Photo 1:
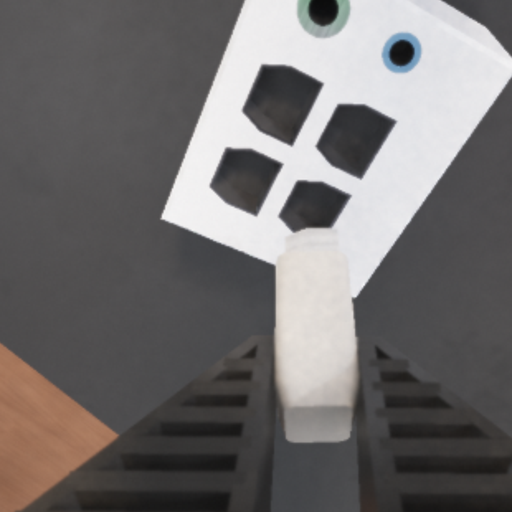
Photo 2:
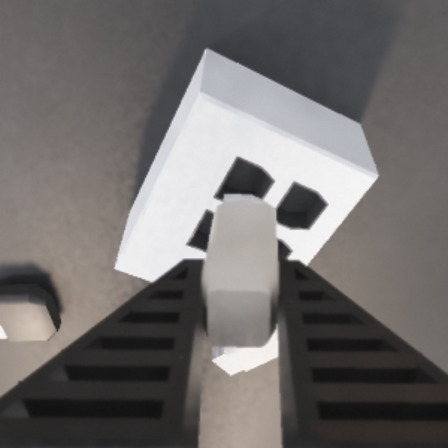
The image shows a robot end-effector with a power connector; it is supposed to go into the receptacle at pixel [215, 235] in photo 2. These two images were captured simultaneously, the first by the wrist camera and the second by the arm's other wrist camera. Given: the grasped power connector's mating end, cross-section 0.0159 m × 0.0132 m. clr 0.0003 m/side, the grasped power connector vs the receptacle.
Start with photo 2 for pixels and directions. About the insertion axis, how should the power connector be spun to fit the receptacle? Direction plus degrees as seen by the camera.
CW 27°

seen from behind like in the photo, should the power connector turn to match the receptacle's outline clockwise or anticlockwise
clockwise

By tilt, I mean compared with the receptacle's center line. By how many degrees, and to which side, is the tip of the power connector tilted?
3° to the right

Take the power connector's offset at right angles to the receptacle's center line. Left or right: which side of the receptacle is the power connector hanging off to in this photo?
right

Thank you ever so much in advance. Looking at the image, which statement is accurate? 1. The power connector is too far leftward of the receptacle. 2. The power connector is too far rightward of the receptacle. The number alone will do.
2

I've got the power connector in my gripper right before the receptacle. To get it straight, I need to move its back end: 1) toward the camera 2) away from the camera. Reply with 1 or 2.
2

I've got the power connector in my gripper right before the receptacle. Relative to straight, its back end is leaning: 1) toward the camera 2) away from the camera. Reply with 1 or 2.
1

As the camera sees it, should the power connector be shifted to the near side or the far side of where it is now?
the far side
